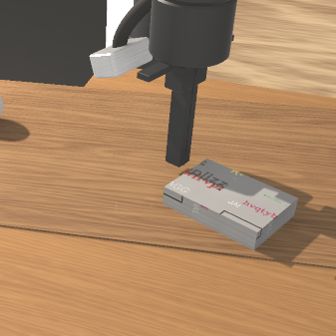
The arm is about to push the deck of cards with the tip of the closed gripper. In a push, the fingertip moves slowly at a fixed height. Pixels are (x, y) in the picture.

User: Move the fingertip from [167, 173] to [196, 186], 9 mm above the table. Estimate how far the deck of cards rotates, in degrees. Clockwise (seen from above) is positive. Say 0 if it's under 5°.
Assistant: 0
